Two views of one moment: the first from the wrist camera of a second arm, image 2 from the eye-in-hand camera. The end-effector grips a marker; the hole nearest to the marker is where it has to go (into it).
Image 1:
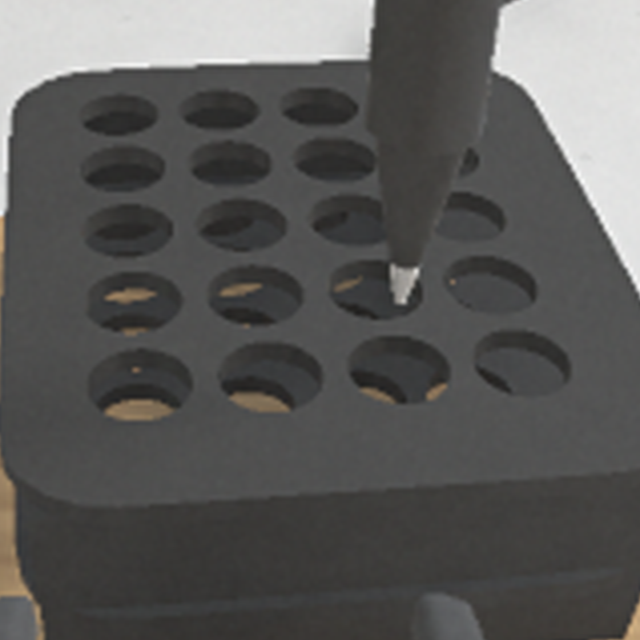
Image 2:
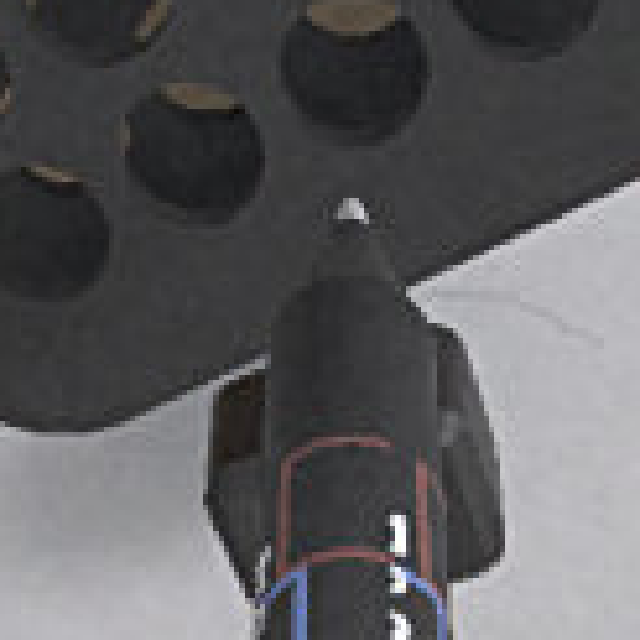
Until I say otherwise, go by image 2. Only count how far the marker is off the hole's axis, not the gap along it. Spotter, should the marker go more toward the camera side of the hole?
Yes

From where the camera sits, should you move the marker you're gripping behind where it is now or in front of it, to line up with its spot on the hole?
In front
